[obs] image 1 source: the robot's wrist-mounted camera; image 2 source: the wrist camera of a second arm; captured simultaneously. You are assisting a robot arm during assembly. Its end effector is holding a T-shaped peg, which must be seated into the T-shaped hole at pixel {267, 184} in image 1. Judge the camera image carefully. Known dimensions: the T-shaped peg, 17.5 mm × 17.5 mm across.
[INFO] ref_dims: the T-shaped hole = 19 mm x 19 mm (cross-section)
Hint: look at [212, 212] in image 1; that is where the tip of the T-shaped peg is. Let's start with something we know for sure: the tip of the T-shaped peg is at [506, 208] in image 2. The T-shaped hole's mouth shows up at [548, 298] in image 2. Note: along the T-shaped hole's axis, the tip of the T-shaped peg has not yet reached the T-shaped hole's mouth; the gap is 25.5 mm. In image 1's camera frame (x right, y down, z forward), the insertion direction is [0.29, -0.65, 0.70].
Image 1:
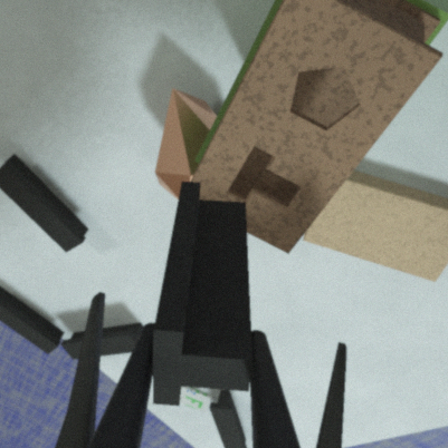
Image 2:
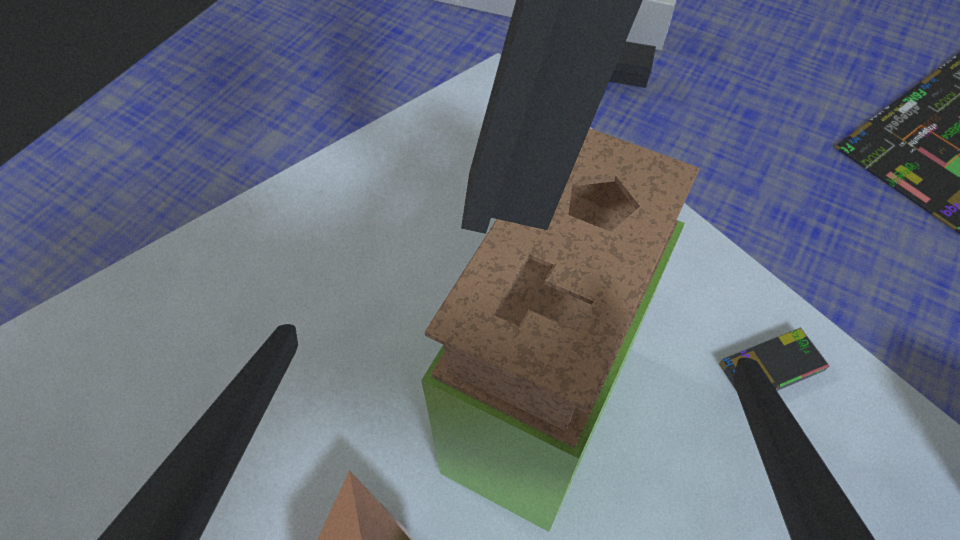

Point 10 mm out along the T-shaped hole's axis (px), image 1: [261, 203]
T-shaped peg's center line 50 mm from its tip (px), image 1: [205, 321]
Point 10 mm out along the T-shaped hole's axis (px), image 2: [552, 275]
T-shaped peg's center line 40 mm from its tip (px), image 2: [568, 28]
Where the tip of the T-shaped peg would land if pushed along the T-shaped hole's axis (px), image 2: [503, 274]
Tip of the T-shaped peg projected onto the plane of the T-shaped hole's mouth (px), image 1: [233, 164]

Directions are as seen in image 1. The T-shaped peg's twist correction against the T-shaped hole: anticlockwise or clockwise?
The twist correction is clockwise.

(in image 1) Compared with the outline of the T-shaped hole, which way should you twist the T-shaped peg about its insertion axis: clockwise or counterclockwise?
Twist it clockwise.

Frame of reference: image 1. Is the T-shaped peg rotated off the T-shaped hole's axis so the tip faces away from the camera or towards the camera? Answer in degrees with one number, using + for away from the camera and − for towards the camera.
13.8

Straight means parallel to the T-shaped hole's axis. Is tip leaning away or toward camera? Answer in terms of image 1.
away

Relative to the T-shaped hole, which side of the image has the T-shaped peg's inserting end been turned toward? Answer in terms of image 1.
Left

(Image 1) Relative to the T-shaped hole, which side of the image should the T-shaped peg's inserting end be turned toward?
Right

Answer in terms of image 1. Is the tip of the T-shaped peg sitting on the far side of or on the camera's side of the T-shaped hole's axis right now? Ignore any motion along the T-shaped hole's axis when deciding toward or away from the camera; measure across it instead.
Camera's side
